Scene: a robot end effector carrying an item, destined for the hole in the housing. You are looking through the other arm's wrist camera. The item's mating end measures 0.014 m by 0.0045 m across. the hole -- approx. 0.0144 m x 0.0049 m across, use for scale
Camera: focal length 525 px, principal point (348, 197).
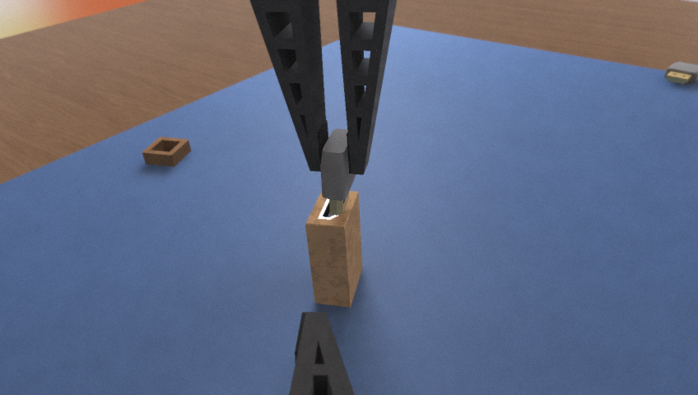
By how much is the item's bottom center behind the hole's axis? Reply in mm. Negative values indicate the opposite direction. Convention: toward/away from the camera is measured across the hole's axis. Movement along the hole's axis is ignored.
-4
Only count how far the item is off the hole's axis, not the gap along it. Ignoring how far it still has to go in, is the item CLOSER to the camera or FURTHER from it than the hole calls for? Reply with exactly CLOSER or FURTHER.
CLOSER
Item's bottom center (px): (340, 205)
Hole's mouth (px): (332, 206)
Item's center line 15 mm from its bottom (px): (339, 171)
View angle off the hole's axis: 55.3°
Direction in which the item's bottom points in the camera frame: [0.01, 0.83, 0.56]
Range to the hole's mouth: 20.6 cm
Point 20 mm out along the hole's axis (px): (329, 162)
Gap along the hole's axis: 3 mm
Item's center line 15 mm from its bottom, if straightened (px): (337, 171)
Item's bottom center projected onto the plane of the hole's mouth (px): (340, 212)
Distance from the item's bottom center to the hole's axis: 5 mm
